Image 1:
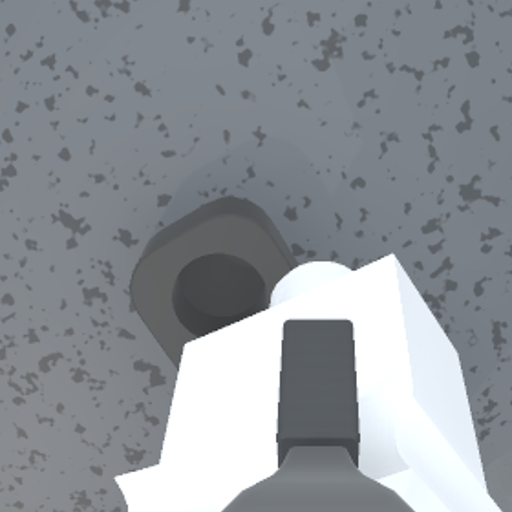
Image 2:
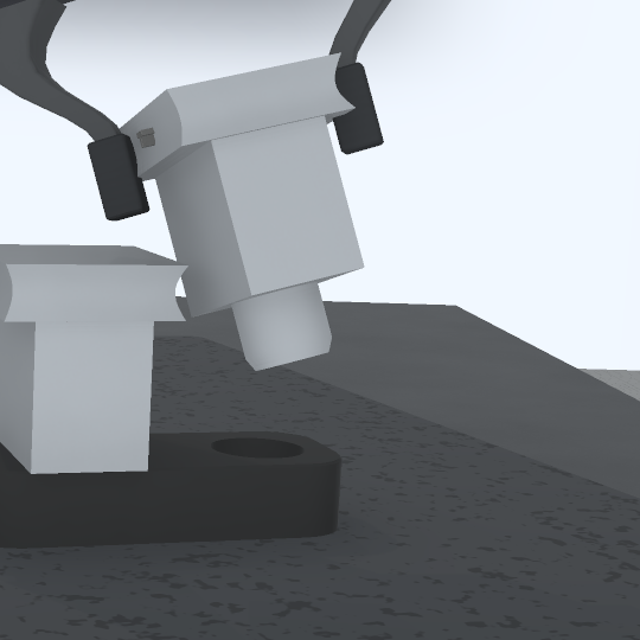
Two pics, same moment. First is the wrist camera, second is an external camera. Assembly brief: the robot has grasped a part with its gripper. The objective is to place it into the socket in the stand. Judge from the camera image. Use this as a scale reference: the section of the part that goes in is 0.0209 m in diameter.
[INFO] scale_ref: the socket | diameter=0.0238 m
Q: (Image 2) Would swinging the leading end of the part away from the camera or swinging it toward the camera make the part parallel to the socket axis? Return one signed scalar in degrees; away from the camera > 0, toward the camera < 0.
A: 9
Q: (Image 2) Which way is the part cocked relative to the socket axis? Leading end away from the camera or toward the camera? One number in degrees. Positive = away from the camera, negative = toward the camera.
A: -9
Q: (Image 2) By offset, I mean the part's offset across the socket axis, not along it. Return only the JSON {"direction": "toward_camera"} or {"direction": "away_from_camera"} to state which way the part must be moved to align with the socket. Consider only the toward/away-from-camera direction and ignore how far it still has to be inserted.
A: {"direction": "away_from_camera"}
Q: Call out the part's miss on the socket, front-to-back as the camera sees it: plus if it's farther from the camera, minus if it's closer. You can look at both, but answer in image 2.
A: -23.7 mm
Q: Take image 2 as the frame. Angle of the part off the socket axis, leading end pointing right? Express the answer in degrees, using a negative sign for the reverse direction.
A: 18
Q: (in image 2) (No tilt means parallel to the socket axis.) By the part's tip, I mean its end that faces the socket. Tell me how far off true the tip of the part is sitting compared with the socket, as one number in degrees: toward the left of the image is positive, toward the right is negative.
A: -18°
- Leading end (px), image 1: (321,294)
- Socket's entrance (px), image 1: (219,299)
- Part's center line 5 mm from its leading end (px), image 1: (321,310)
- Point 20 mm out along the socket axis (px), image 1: (216,332)
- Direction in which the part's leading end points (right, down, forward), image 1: [0.00, -0.46, 0.89]
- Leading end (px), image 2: (292,361)
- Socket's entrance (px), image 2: (257,447)
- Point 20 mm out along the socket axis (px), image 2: (261,369)
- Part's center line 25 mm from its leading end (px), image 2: (265,258)
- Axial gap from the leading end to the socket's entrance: 26.2 mm
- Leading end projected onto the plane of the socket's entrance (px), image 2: (286,470)
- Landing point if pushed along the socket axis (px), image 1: (310,256)
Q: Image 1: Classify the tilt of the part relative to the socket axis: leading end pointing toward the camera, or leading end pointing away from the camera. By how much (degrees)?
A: Toward, 19 degrees
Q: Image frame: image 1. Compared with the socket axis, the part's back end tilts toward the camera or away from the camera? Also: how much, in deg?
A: Away, 19 degrees
